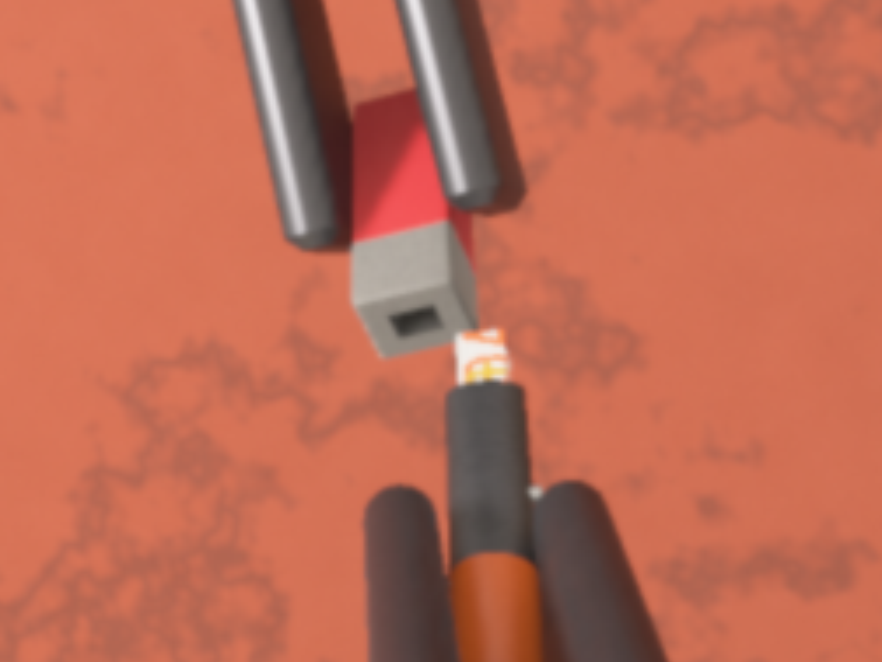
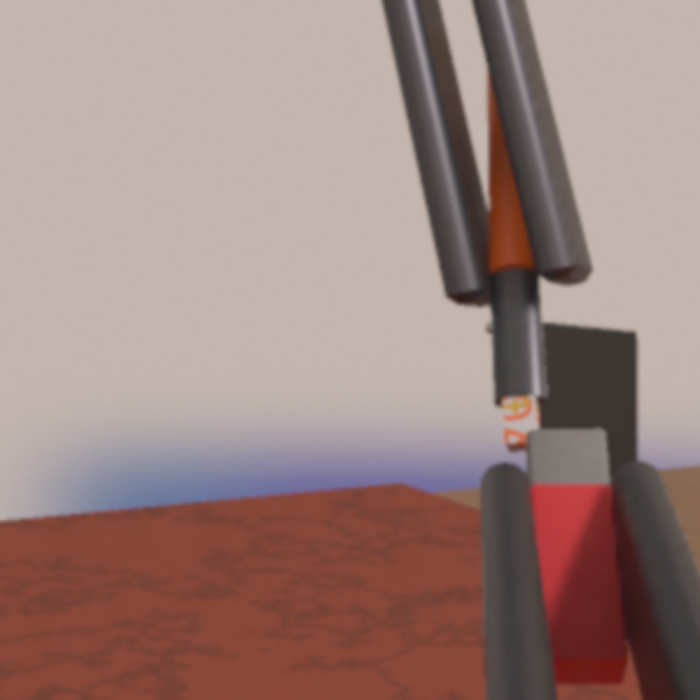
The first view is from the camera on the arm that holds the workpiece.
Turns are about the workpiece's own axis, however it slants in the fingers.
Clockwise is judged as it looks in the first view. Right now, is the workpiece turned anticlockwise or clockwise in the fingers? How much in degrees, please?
anticlockwise, 9°
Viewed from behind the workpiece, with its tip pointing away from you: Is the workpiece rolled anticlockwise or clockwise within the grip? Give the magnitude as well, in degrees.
anticlockwise, 9°
